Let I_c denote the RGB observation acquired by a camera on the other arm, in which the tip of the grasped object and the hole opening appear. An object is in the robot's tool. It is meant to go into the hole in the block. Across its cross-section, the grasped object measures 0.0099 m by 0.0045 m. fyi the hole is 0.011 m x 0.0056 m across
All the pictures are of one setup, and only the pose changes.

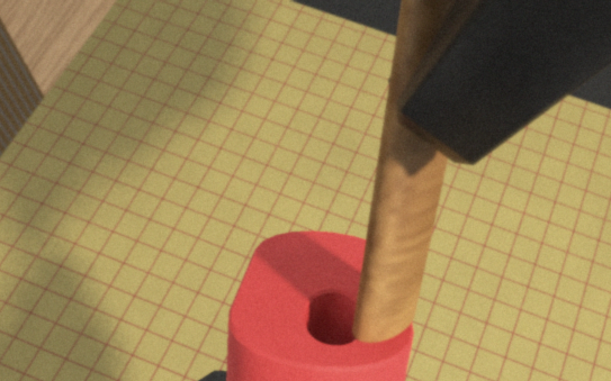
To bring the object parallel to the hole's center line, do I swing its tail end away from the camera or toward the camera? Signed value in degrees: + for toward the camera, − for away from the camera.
-1.7
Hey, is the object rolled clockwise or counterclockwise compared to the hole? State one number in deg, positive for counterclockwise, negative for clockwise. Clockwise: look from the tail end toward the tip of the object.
-28.1
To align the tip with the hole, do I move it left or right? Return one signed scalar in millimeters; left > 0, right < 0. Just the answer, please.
4.8
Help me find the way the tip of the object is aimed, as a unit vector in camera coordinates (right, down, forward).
[-0.11, 0.85, 0.52]

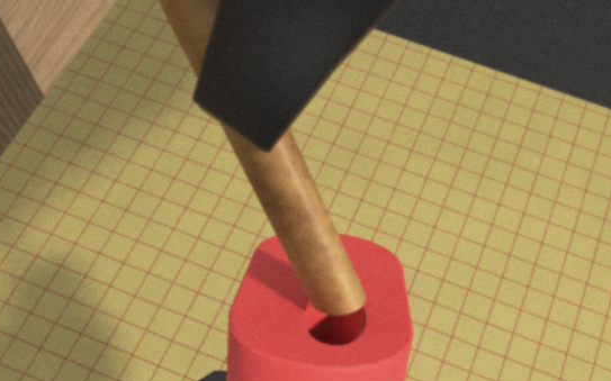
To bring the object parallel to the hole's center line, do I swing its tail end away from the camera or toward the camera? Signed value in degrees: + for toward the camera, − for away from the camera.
1.7
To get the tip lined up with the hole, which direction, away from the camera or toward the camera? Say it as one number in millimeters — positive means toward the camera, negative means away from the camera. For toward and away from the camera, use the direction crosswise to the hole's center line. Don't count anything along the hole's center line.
0.1
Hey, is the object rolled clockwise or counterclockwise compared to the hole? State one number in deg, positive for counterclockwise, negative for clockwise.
25.6
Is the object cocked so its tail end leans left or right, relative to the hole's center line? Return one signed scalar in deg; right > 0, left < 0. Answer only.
-30.7
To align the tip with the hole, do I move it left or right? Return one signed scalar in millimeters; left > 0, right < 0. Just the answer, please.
0.0
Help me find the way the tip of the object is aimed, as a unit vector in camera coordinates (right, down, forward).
[0.41, 0.82, 0.40]

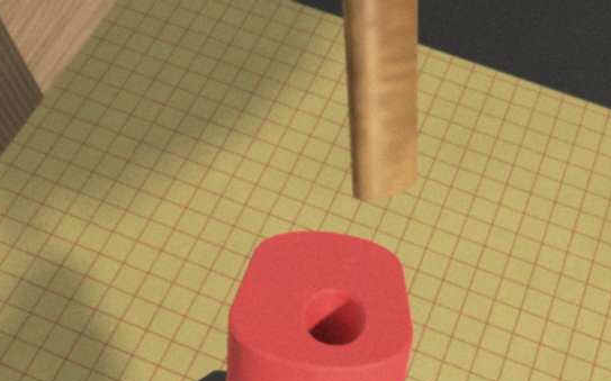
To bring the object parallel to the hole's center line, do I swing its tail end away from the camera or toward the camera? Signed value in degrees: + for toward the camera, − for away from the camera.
1.9
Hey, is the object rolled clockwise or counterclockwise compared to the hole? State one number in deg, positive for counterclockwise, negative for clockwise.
-22.2
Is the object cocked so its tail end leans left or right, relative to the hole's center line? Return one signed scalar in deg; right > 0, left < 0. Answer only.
-10.6
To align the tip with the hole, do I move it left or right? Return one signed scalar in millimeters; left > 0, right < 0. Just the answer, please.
2.9
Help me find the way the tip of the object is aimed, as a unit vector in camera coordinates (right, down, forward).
[0.07, 0.89, 0.45]

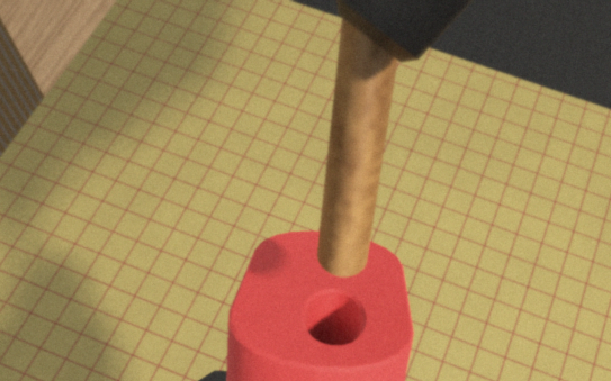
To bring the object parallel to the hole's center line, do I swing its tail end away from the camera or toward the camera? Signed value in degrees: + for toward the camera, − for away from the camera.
0.0
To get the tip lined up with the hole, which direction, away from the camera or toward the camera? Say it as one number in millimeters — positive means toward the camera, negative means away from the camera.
0.0
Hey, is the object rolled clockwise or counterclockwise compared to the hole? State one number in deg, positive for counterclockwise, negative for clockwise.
0.0
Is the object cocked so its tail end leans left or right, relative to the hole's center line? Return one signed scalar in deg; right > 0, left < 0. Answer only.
0.0
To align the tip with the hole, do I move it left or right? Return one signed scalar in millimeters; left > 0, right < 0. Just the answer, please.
0.0
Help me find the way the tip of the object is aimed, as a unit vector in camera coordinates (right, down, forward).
[-0.11, 0.86, 0.50]
